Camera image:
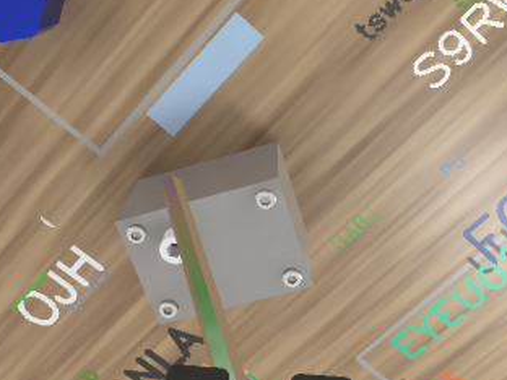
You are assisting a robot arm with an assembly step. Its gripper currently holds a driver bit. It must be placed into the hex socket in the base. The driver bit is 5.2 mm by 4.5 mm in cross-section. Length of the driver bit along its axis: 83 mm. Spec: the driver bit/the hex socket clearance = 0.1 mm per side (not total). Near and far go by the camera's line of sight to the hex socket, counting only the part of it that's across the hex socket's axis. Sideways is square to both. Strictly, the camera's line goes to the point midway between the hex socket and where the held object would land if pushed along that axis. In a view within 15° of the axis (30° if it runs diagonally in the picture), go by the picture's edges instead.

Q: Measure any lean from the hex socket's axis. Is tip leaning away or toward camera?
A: toward
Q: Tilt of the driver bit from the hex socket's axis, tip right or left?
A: Left
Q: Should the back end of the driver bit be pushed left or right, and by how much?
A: Left, 22°
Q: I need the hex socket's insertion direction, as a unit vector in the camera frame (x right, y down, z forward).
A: [0.02, -0.33, 0.94]
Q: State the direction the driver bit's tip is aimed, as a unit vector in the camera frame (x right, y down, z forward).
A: [-0.30, -0.49, 0.82]
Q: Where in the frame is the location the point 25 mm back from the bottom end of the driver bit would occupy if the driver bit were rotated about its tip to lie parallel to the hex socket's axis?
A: (149, 232)
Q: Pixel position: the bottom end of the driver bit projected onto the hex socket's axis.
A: (159, 297)
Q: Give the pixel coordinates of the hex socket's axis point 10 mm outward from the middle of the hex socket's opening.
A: (168, 268)
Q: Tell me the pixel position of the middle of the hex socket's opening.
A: (174, 250)
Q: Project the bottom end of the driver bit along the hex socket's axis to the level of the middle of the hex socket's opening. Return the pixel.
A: (186, 149)
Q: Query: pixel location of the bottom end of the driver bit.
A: (171, 183)
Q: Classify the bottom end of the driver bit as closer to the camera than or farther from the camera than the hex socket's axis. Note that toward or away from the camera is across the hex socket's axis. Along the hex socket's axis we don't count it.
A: Closer
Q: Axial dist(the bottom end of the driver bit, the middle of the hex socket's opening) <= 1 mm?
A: No
